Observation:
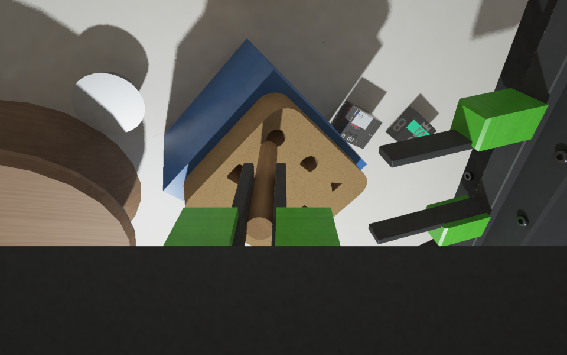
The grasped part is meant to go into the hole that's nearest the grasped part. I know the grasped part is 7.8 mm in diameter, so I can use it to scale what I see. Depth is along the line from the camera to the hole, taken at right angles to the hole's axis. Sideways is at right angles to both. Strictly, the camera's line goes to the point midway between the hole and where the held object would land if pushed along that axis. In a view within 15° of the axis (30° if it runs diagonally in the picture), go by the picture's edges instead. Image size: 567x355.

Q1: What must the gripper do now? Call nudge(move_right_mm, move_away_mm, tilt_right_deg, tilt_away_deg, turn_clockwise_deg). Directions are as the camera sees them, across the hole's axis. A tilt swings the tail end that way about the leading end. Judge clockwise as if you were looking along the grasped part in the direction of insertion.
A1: nudge(5.2, -1.3, 12, 16, 0)
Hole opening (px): (276, 138)
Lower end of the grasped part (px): (268, 149)
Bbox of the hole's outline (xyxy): [266, 129, 285, 147]
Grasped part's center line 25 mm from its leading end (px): (265, 175)
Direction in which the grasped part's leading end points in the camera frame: [0.00, -0.47, 0.88]
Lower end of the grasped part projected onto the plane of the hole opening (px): (267, 146)
